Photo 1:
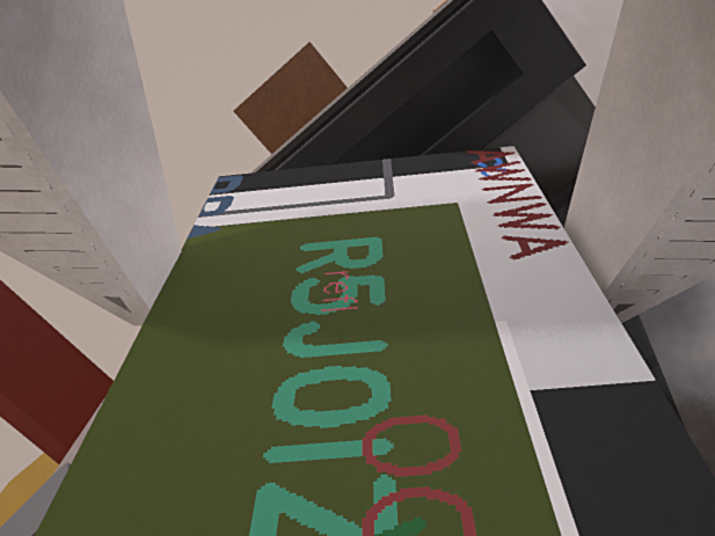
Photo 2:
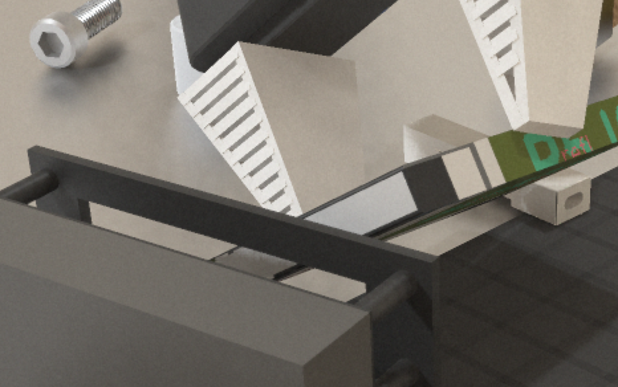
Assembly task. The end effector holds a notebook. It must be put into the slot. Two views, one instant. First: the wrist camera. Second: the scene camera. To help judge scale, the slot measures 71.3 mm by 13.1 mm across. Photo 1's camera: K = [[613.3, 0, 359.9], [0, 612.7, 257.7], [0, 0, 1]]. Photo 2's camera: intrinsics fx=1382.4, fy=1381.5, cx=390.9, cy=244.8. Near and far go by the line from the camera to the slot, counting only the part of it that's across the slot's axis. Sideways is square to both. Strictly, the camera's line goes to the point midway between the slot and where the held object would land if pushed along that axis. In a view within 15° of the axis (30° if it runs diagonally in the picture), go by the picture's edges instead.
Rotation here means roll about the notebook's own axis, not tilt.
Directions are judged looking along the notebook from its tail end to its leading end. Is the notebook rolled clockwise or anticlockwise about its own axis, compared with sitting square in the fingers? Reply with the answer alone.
Anticlockwise
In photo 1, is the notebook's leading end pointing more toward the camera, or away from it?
Away
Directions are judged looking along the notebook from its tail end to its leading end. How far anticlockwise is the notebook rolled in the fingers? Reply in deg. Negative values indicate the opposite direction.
7
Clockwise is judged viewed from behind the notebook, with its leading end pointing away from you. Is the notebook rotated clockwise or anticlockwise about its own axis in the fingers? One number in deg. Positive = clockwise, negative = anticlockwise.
-7
